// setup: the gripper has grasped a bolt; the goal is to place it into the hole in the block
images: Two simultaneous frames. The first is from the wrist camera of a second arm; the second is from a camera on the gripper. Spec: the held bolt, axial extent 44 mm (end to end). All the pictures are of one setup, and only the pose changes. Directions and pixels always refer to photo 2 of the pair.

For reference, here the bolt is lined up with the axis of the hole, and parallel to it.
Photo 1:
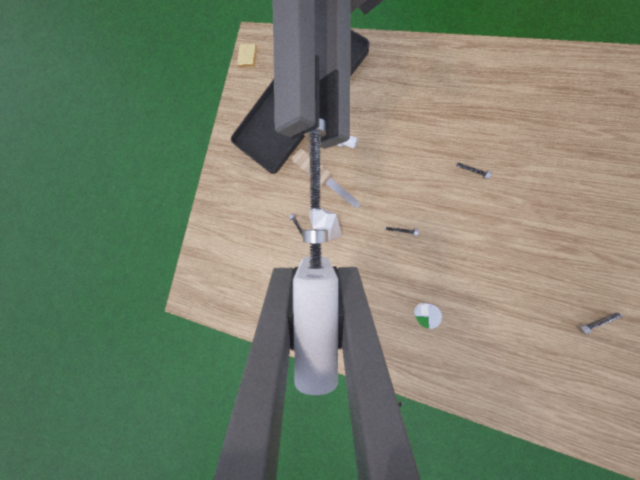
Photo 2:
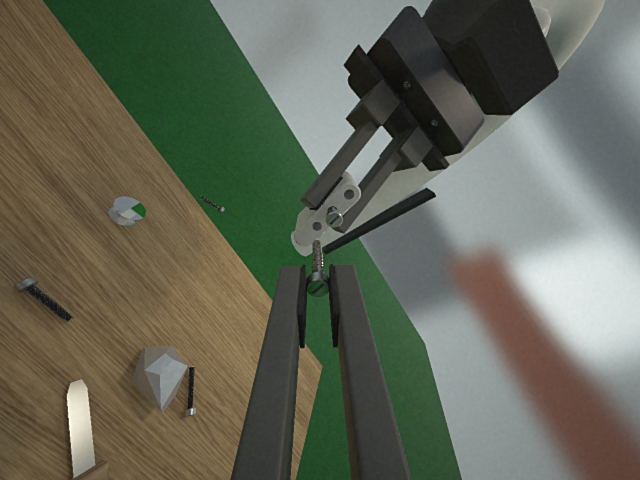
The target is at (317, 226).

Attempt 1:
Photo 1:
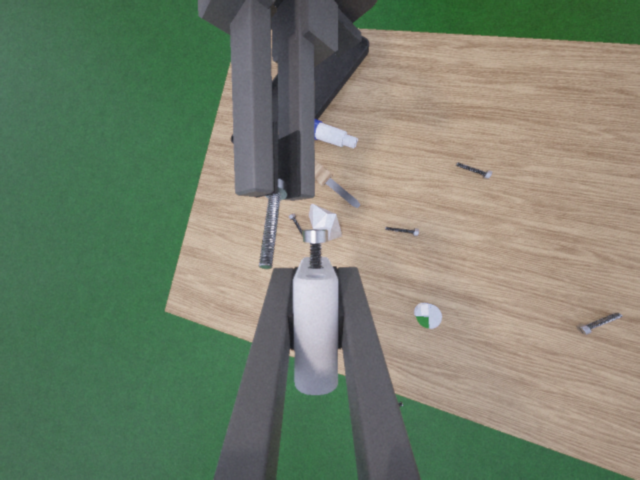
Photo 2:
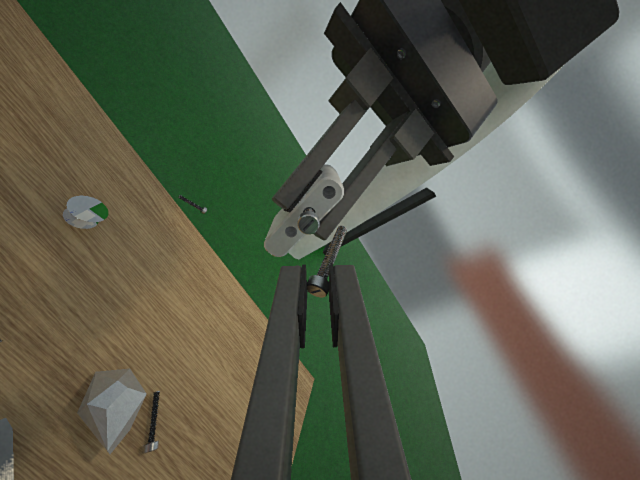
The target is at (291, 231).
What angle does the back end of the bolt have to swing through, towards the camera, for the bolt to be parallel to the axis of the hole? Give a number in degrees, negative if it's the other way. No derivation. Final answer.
22.1
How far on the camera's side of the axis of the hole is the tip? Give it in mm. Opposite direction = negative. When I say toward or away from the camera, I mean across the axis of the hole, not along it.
2.4

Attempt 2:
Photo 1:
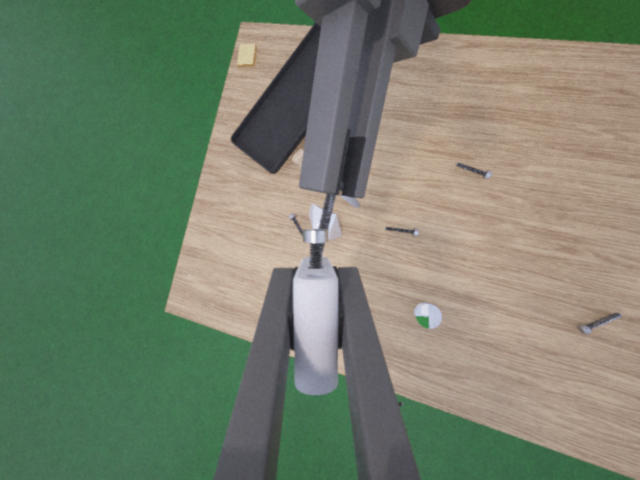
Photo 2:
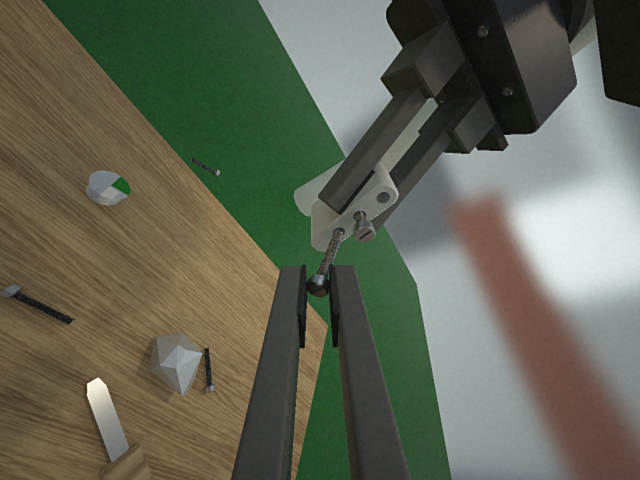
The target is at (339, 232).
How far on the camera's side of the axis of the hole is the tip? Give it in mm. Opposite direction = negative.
0.1

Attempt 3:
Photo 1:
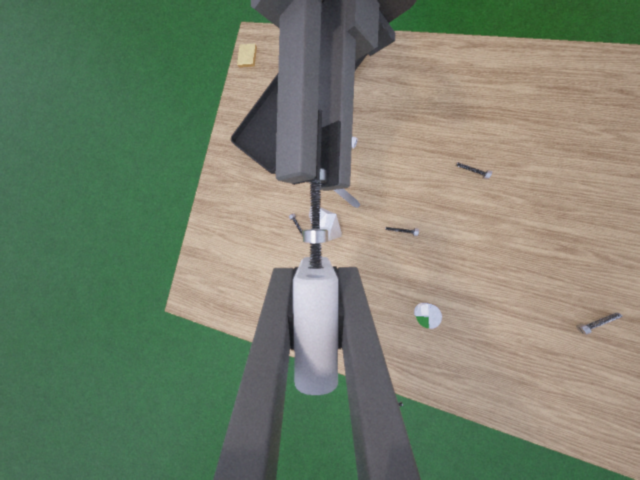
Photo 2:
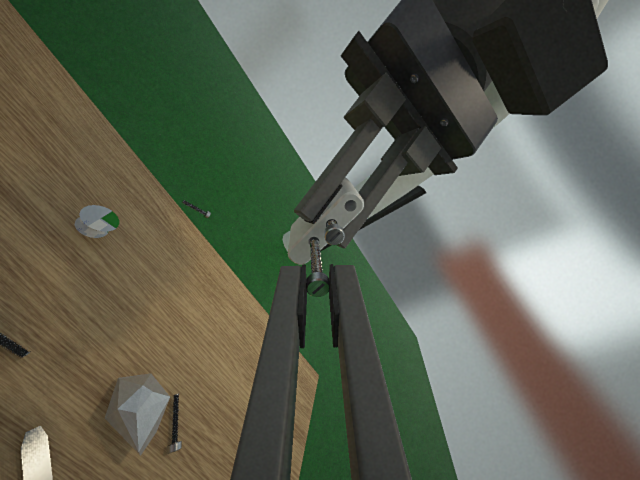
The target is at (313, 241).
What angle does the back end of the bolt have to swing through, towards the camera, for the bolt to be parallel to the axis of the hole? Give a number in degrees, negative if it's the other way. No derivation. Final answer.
0.0
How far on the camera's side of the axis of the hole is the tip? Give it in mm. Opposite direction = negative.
0.5

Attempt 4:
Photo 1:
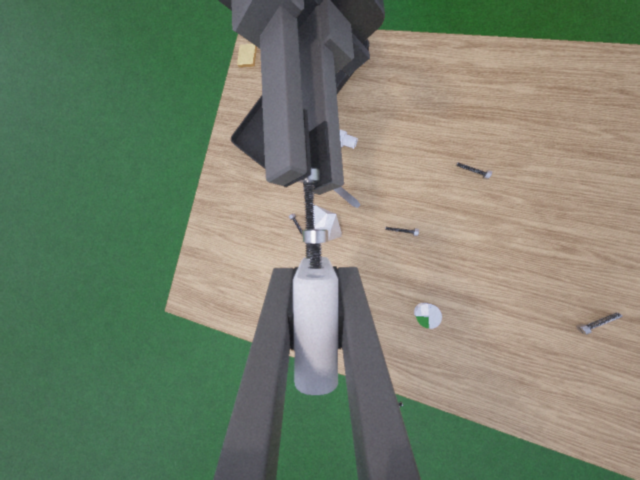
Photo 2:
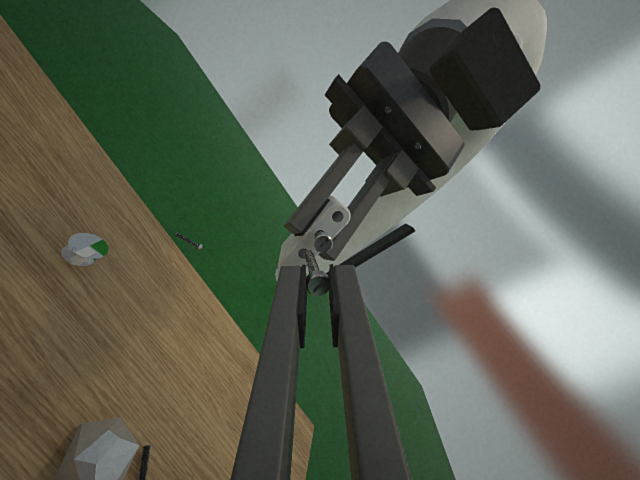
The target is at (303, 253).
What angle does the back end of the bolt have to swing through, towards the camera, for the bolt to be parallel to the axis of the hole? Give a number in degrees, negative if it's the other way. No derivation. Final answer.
-1.3
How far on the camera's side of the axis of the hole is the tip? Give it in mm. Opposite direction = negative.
0.2

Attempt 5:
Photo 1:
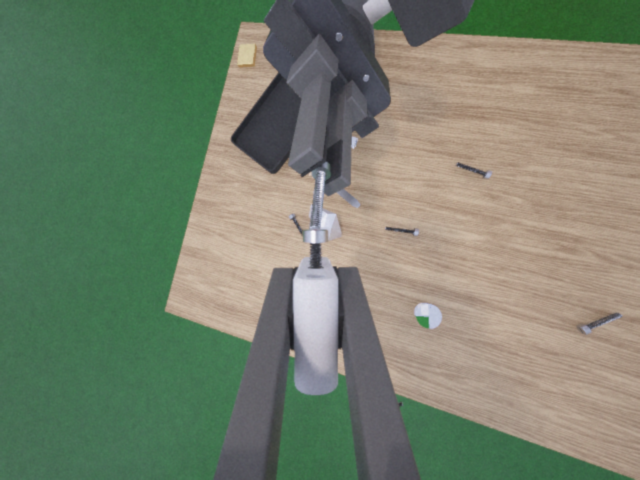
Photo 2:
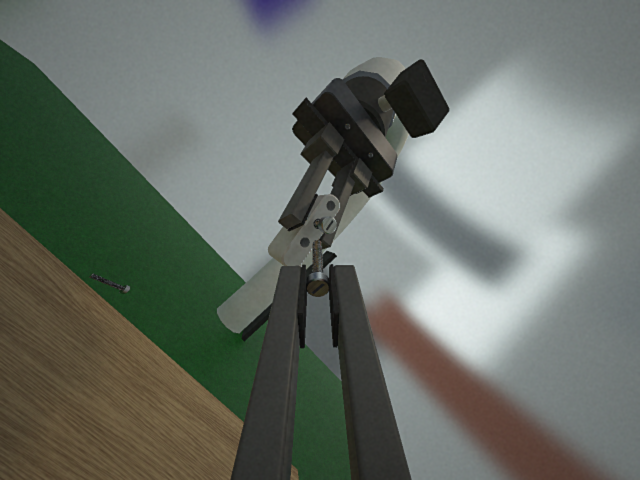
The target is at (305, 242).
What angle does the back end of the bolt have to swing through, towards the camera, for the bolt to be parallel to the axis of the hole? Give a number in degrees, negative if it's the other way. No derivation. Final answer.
-17.0
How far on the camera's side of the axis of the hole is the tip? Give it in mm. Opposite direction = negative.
-1.0
